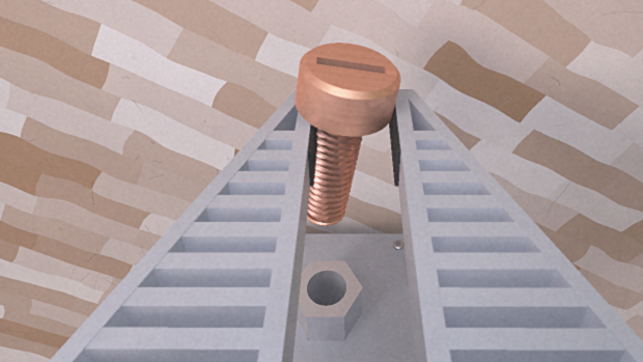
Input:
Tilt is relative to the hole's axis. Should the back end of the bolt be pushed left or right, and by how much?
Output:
Left, 10°

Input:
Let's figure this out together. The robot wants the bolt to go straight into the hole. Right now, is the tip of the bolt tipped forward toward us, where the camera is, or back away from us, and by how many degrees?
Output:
Forward toward us, 2 degrees.

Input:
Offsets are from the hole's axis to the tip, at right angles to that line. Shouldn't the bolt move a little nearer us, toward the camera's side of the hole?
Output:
No

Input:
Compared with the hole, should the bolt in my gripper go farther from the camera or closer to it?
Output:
It should go farther from the camera.

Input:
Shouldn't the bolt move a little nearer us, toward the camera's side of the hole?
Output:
No
